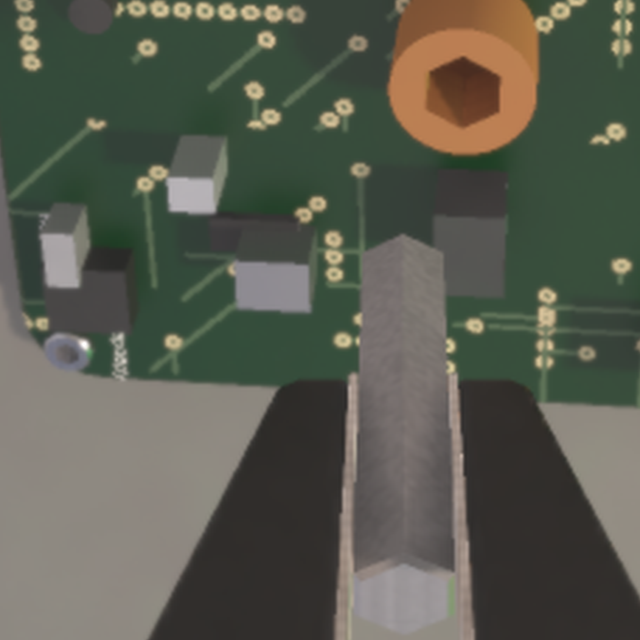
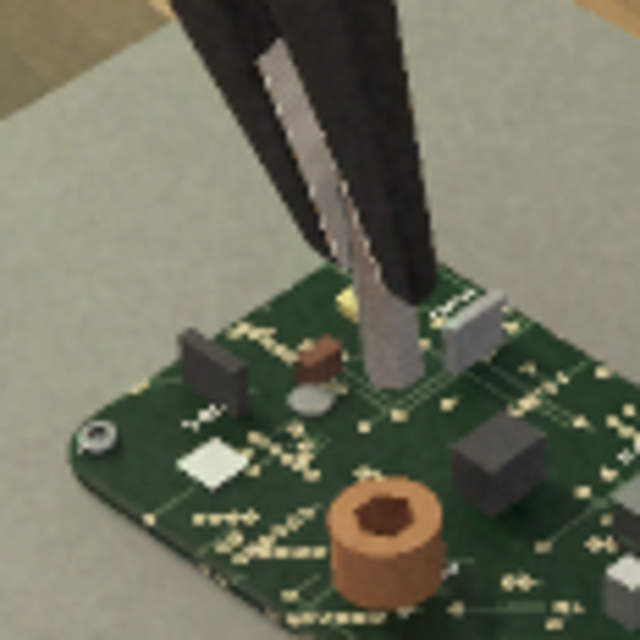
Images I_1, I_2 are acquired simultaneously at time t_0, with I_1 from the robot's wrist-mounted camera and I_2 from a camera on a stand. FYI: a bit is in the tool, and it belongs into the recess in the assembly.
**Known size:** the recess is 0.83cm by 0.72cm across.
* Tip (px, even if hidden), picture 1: [402, 267]
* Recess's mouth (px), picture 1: [462, 92]
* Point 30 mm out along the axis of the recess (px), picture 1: [443, 298]
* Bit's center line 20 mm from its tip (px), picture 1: [403, 447]
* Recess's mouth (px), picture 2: [385, 515]
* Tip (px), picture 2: [394, 374]
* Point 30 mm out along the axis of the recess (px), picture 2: [374, 339]
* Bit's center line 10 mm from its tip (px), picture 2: [386, 309]
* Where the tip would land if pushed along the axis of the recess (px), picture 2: [403, 530]
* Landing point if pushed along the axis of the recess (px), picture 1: [425, 89]
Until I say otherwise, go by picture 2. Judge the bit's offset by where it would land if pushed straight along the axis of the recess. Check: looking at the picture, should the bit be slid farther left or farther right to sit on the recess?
Farther left
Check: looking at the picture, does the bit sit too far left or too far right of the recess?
Too far right
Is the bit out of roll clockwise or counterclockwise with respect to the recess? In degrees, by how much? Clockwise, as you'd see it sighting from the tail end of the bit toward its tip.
0°
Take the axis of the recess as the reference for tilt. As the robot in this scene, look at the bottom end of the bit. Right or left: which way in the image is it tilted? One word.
right
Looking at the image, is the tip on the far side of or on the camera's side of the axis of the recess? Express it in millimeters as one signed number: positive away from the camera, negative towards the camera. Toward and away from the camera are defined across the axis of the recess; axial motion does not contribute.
-2.8
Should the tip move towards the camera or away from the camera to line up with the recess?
Away
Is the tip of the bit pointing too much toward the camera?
Yes
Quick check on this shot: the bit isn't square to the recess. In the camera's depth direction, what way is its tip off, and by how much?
Toward the camera, 4°
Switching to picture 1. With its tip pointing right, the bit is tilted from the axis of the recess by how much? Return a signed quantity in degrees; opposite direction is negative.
-5
